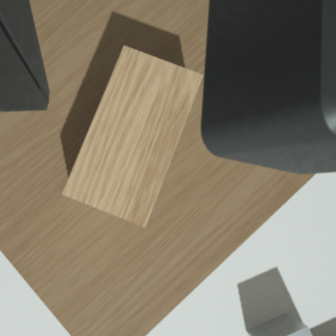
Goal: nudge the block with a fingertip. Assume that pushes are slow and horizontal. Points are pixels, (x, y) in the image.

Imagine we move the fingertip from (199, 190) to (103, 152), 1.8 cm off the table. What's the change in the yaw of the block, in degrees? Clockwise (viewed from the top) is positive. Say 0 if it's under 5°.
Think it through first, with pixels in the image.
In the image, it goes mostly left.
The center of mass is at (133, 140).
The push's line passes below the center of mass.
Pushing left, below the center of mass, turns it clockwise.
Answer: 25
